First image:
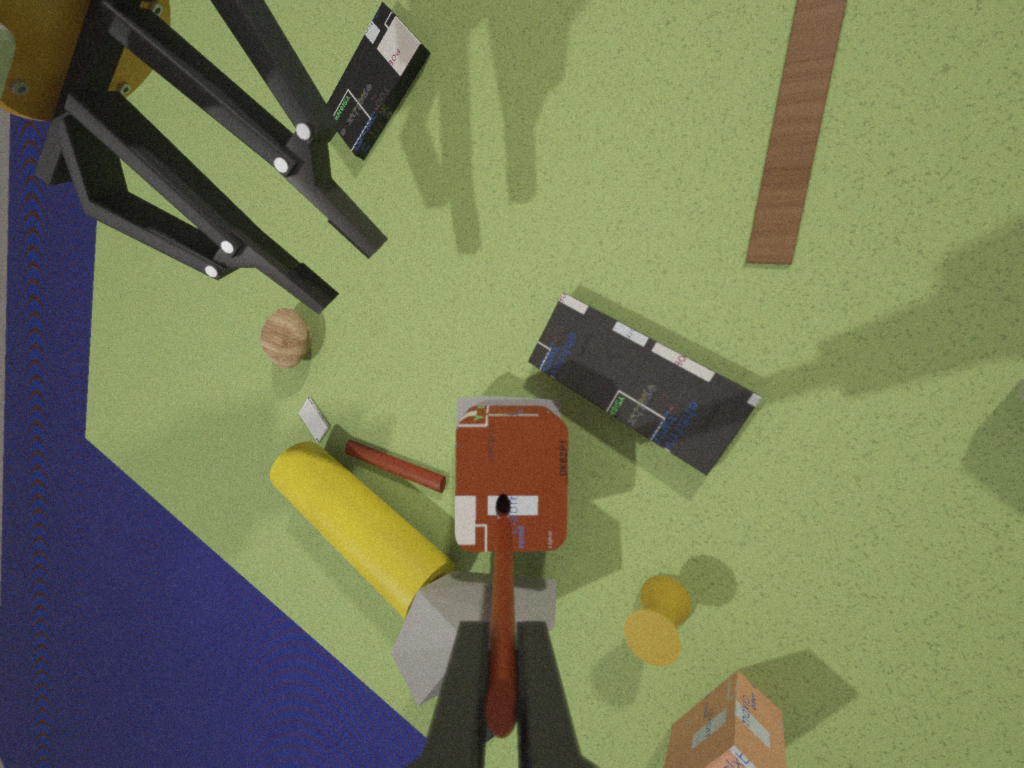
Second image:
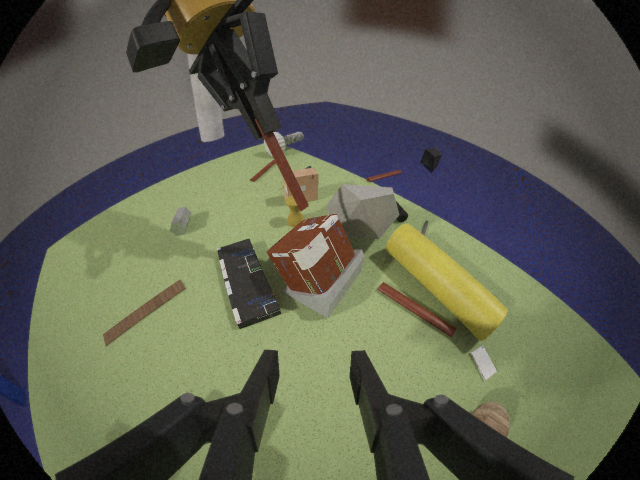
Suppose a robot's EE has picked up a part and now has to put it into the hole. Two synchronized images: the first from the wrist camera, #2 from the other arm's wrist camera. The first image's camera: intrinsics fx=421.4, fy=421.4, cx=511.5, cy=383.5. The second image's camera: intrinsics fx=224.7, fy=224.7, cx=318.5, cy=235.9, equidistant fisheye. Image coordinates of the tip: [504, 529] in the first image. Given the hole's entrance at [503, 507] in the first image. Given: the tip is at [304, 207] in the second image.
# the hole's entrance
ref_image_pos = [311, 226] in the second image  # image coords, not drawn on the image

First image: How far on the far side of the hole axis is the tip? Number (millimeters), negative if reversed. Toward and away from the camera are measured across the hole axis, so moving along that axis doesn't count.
2.5
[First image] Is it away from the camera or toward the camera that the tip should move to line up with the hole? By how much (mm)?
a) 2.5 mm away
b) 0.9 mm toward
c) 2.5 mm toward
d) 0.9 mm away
c
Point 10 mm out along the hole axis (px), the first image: [503, 516]
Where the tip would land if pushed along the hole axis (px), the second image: [313, 224]
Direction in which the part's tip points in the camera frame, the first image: [-0.01, -0.04, 1.00]
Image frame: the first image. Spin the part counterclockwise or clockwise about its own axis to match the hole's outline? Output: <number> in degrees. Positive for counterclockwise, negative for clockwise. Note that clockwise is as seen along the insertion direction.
0.2
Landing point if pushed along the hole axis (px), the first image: [503, 513]
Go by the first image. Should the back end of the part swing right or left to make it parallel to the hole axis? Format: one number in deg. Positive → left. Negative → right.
-1.5
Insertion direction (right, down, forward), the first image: [-0.04, -0.05, 1.00]
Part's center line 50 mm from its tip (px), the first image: [503, 608]
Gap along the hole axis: 16.0 mm
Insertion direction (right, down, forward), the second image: [0.42, 0.83, 0.35]
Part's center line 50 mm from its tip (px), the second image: [276, 151]
